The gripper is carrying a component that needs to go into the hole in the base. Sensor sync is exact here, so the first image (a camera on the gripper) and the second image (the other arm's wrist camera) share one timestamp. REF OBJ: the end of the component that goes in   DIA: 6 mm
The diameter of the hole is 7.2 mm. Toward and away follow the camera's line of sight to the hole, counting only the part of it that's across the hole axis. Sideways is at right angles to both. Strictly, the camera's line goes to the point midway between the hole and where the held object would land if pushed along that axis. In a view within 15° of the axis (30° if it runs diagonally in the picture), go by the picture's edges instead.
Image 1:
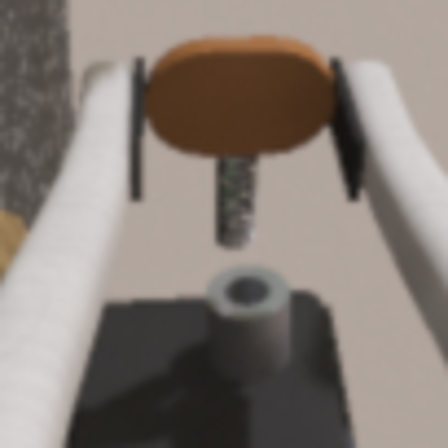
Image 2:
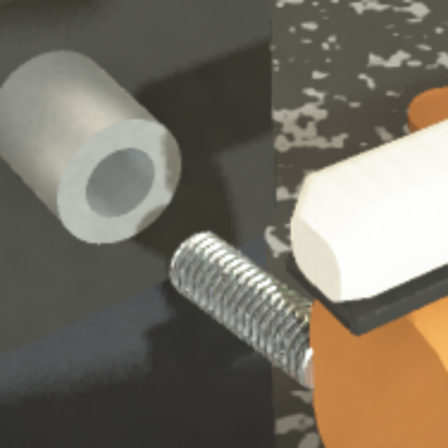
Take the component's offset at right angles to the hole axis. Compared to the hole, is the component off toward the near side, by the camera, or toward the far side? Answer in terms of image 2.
Toward the far side, 1.9 mm.
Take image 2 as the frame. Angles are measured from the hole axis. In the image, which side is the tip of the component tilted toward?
Left
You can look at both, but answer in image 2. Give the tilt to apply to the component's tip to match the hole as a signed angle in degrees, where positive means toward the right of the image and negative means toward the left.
+7°
